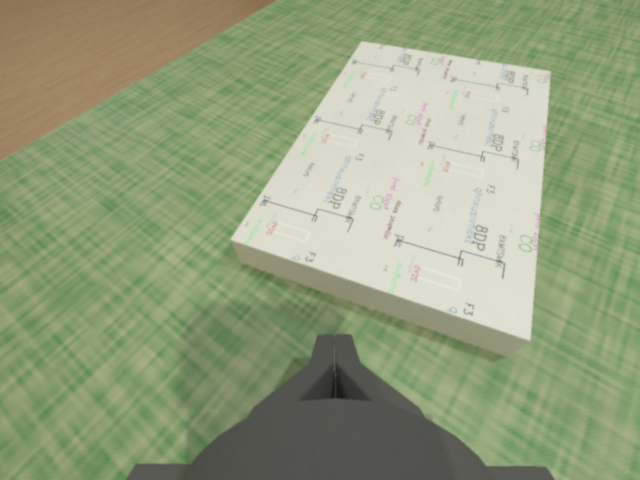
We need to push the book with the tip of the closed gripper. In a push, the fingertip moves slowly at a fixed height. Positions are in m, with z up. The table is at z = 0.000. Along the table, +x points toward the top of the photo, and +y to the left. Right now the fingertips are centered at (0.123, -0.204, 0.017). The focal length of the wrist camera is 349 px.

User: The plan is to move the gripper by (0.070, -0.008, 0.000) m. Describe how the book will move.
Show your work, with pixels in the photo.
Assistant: The push goes from (334, 356) to (347, 222).
In the photo, it goes mostly up.
The center of mass is at (414, 155). Projected to the push's height, it's at (416, 148).
The push's line passes left of the center of mass.
Pushing up, left of the center of mass, turns it clockwise.
Answer: It slides, and turns clockwise by about 5° (seen from above).
